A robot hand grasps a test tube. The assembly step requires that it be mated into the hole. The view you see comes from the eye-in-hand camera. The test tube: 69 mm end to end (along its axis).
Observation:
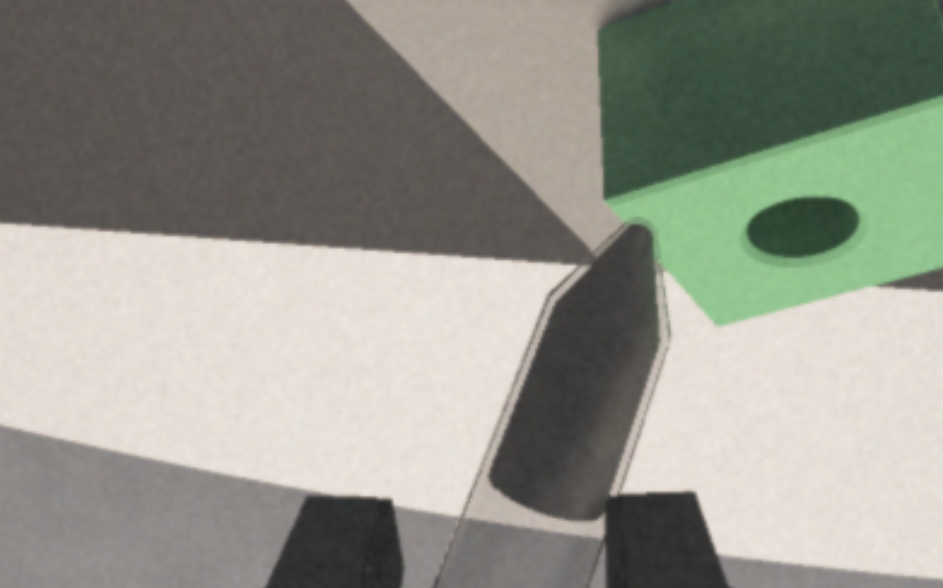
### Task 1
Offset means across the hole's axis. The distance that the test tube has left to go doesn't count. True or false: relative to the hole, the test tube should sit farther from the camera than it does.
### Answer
True
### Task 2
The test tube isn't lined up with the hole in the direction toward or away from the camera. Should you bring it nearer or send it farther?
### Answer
Farther
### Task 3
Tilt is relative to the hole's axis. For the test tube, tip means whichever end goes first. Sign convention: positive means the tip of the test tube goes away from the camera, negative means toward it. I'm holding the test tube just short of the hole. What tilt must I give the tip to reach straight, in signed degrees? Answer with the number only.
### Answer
-4
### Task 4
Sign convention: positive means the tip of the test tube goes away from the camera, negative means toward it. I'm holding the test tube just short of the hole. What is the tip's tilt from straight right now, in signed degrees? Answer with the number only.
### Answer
4
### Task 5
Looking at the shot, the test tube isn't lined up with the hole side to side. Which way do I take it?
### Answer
Right
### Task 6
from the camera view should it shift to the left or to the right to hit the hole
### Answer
to the right
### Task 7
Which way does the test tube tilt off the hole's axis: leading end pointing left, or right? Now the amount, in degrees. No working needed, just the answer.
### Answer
Right, 19°
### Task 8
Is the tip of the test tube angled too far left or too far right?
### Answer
Too far right
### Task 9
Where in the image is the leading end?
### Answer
[641, 226]
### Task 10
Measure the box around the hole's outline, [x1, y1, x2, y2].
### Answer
[747, 200, 860, 263]
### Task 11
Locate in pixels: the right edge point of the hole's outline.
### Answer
[860, 227]
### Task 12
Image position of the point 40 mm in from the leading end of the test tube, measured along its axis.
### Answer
[540, 509]
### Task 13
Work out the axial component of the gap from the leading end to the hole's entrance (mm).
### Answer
10 mm
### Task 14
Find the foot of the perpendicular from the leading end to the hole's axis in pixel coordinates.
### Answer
[812, 289]
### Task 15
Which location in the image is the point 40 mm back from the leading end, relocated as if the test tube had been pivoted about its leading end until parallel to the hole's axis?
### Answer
[658, 525]
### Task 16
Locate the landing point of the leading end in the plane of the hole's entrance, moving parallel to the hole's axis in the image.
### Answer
[638, 167]
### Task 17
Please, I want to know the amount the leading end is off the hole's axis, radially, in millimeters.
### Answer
30 mm
